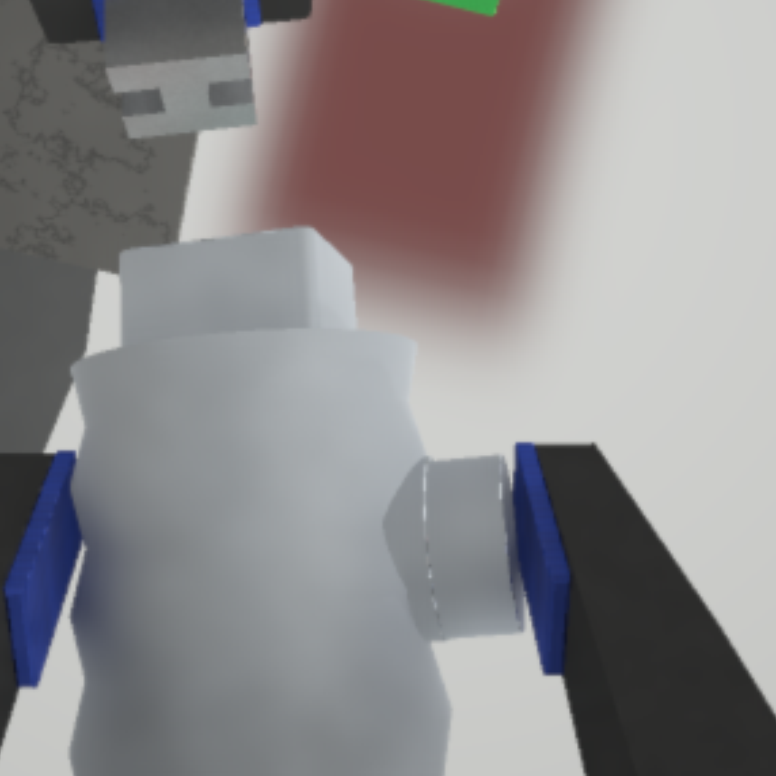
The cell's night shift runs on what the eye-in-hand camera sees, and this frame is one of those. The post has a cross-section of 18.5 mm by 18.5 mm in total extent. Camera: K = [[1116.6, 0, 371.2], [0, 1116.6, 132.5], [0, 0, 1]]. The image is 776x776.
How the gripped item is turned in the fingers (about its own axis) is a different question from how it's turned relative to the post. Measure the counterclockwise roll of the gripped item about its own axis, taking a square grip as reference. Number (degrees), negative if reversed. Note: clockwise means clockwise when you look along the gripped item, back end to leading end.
13
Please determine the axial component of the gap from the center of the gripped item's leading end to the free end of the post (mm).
25.2 mm
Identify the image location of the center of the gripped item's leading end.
[242, 258]
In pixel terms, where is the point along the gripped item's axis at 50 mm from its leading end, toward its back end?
[262, 690]
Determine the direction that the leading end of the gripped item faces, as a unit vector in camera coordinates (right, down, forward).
[-0.08, -0.94, 0.33]
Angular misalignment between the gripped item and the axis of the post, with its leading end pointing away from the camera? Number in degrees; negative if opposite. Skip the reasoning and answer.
-11
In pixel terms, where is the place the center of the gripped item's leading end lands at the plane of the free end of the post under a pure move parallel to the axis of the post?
[228, 92]
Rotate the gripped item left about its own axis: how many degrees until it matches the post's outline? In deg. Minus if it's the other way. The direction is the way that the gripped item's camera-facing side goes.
-13
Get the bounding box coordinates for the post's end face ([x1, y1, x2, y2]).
[105, 55, 256, 137]
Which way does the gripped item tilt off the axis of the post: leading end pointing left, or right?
right
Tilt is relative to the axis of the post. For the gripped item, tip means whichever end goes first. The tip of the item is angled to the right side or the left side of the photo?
It is angled to the right side.
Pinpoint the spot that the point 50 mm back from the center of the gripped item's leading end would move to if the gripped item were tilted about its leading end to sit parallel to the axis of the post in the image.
[278, 691]
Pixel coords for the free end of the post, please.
[185, 98]
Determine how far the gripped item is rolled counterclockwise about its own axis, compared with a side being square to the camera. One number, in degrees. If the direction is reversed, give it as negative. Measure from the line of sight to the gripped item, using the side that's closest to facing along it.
17
